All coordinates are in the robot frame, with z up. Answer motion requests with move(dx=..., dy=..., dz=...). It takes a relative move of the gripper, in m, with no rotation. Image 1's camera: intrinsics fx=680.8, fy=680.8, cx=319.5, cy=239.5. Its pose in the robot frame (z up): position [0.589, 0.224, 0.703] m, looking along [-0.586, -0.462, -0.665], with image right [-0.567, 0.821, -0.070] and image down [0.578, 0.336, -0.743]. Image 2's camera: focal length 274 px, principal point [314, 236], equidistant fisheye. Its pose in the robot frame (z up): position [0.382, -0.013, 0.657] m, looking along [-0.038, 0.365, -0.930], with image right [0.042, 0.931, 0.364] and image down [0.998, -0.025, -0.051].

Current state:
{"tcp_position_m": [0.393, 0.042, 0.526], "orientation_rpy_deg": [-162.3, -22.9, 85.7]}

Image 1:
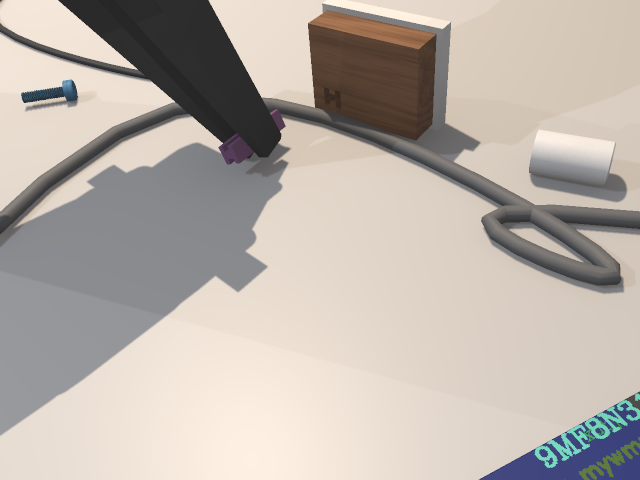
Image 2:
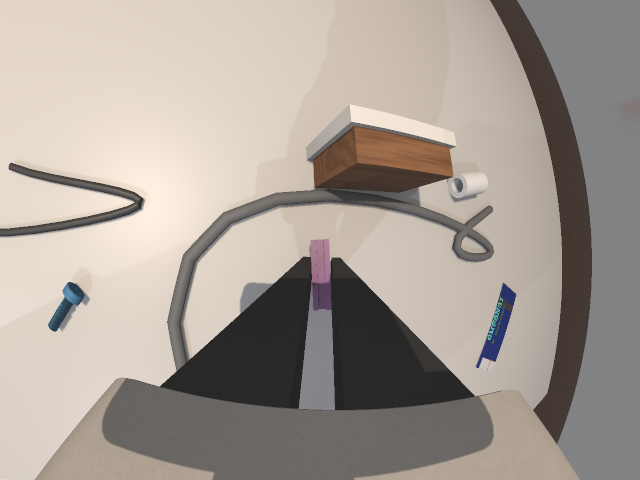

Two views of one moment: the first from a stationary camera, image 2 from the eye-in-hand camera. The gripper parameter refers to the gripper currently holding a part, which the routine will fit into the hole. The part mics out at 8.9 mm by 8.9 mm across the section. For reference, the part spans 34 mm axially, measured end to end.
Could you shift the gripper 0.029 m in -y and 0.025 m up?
move(dx=0.000, dy=-0.029, dz=0.025)
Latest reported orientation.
[-162.3, -22.9, 85.7]
